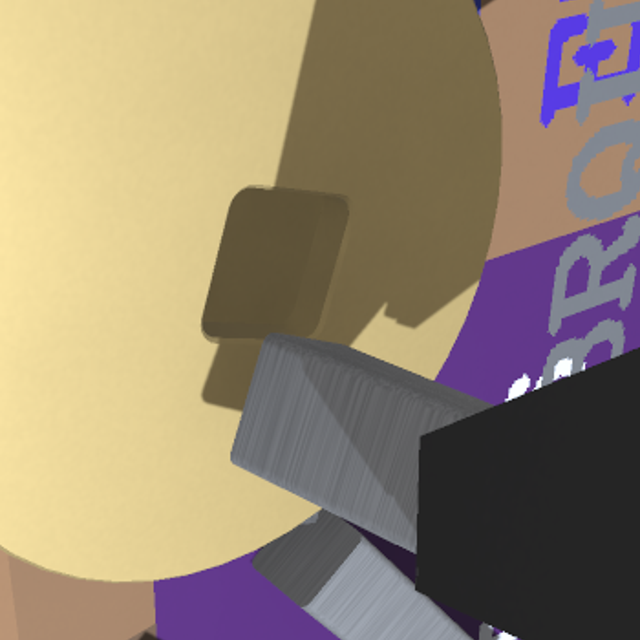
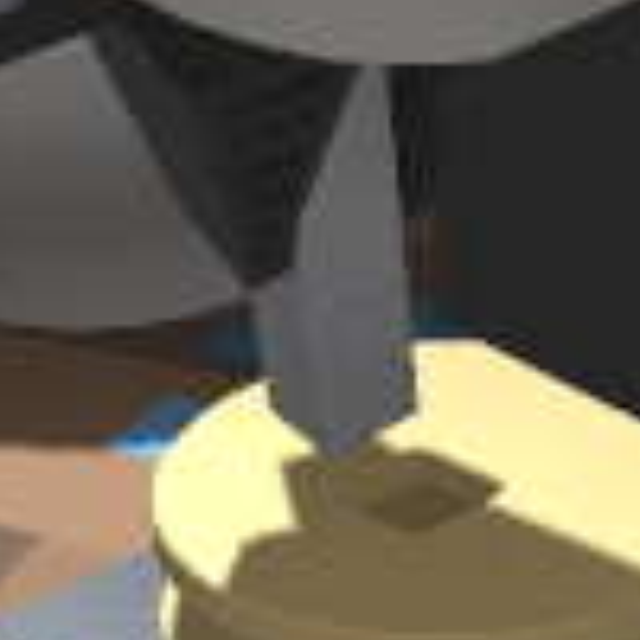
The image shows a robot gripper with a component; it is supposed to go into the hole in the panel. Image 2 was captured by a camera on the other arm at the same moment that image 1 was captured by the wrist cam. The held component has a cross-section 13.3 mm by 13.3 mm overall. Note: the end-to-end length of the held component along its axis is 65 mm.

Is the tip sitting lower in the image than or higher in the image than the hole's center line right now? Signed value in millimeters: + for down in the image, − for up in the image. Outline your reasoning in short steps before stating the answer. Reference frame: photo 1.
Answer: Tip at (290, 403), hole at (279, 268)
Gap along the axis ≈ 6.4 mm
Pushed straight in, it lands at (253, 377)
Its miss has a component of 105.0 px down in the image
Scale that way ≈ 10.13 px/mm
Offset = 105.0 / 10.13 = 10.4 mm
Answer: 10.4
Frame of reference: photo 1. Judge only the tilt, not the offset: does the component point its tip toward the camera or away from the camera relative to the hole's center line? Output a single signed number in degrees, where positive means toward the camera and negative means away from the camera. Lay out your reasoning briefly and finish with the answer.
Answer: If it were straight, the component would be seen about 46° from end-on
It's seen about 52° from end-on
Its rear end leans 52 - 46 = 6° away from the camera, so its tip points toward the camera
Answer: 6
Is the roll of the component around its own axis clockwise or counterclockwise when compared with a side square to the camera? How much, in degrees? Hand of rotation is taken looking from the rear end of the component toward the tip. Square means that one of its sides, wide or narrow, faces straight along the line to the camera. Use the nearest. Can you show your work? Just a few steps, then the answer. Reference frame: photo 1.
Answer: Across its tip, its midline runs from (271, 467) to (310, 338)
Square to the camera, that would run from (263, 465) to (317, 341)
So it's rolled about 11° counterclockwise
Answer: counterclockwise, 11°
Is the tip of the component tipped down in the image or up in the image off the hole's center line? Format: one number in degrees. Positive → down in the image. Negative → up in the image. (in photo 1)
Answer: 8
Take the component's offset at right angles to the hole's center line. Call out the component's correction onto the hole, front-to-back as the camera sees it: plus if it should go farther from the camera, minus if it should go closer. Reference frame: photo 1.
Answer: -4.9 mm
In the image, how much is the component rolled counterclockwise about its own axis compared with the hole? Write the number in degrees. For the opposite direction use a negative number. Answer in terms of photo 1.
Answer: -8
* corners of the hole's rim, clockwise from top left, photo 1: (237, 186), (356, 200), (316, 342), (200, 338)
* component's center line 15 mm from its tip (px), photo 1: (406, 455)
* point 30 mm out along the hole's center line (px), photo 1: (486, 395)
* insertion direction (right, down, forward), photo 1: [-0.61, -0.49, 0.62]
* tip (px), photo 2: (343, 408)
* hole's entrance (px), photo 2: (416, 488)
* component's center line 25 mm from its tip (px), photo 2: (320, 224)
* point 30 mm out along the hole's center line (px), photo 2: (404, 243)
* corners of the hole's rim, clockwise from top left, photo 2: (323, 490), (418, 444), (509, 485), (414, 535)
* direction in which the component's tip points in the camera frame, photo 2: [0.09, 0.82, 0.56]
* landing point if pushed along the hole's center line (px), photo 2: (346, 457)
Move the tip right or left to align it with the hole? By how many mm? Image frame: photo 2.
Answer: right, 7.8 mm
